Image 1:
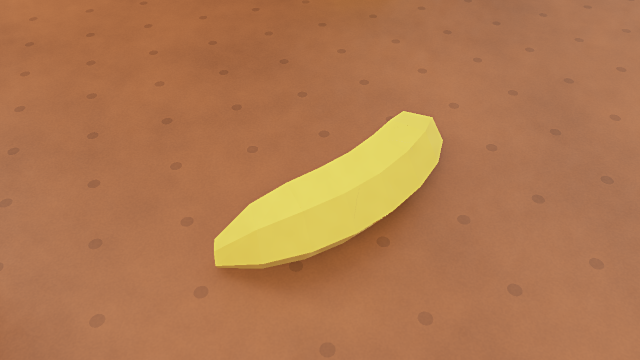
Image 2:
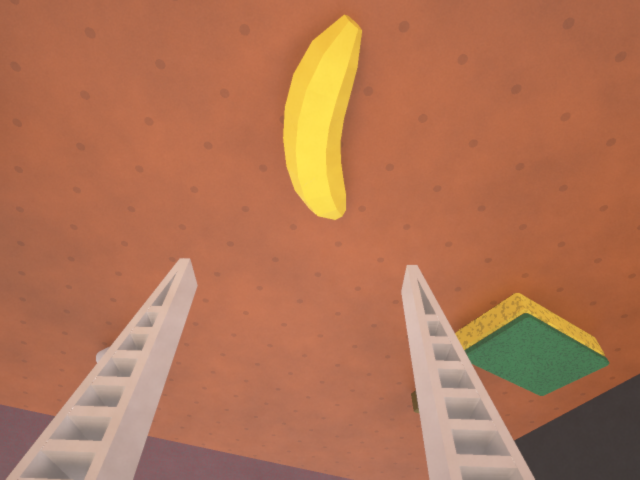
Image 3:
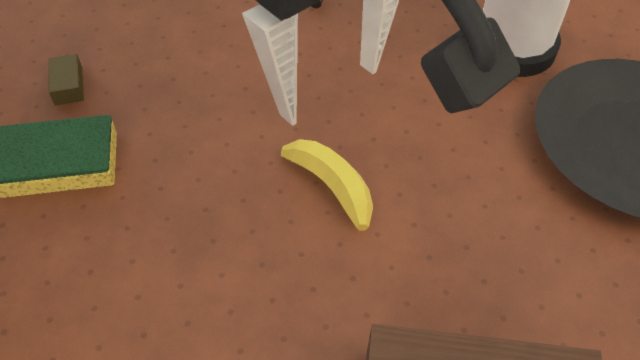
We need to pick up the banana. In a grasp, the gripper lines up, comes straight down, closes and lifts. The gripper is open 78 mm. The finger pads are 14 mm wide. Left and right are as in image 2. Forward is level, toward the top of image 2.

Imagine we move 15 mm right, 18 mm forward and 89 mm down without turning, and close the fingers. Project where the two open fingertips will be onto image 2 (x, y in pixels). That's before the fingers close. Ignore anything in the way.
[263, 124] and [417, 127]

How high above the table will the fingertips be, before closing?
8 mm

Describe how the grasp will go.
It's held firmly, and lifts cleanly.

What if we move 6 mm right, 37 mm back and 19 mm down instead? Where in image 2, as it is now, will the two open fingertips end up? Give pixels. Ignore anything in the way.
[233, 300] and [400, 305]

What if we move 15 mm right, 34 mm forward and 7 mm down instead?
[225, 186] and [462, 192]
